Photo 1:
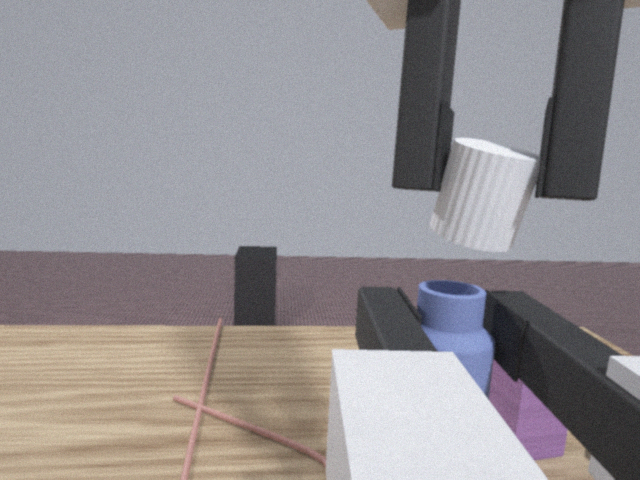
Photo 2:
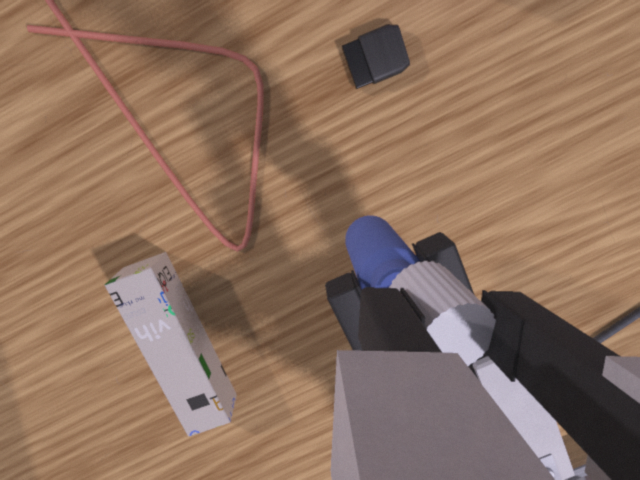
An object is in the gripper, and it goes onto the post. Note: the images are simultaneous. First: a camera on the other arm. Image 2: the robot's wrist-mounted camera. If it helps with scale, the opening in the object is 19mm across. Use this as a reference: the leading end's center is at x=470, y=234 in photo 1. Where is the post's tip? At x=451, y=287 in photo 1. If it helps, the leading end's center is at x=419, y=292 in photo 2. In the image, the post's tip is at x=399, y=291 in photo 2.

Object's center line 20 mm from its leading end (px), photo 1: x=493, y=164
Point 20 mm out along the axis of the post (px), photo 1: x=458, y=215
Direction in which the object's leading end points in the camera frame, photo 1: [-0.16, 0.91, 0.39]
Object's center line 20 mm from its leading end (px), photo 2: x=451, y=329
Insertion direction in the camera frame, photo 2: [-0.04, -0.26, 0.97]
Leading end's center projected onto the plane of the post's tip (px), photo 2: x=409, y=276
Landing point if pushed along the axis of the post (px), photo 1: x=465, y=284
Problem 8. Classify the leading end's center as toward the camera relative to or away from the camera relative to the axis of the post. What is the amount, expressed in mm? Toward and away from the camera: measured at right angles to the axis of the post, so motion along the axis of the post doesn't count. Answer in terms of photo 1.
Away, 5 mm
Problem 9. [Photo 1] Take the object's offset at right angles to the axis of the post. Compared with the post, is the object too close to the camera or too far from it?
Too far
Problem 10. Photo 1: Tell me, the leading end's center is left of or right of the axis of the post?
Right
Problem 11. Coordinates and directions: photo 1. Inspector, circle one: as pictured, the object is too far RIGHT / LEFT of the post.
Right
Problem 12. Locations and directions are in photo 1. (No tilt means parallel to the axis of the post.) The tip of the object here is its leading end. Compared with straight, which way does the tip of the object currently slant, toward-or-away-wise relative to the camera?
Away from the camera
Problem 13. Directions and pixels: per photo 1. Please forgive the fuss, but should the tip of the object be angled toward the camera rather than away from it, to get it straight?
Yes
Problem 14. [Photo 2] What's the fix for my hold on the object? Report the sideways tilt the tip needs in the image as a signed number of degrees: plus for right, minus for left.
11.6°
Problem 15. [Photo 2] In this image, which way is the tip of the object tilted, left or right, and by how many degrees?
Left, 11.6 degrees
